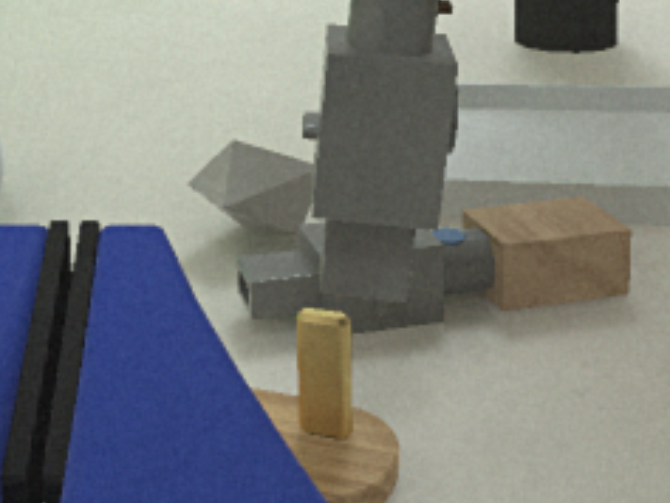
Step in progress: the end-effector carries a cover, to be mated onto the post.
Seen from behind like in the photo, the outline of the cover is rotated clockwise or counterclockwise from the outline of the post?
counterclockwise
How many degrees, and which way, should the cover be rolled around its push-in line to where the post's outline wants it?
17° clockwise.
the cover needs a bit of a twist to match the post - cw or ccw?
cw
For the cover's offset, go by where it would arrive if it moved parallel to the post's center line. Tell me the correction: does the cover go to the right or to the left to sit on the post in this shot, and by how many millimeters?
To the left, 6.4 millimeters
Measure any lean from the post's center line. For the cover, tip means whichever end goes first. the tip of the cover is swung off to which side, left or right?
left
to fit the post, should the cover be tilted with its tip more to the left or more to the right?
right
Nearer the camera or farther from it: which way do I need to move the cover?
Farther from it.
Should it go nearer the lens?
No
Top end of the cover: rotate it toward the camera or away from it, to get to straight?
Away
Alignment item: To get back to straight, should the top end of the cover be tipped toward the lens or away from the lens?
The top end should be tipped 2° away from the lens.
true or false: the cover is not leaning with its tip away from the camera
false
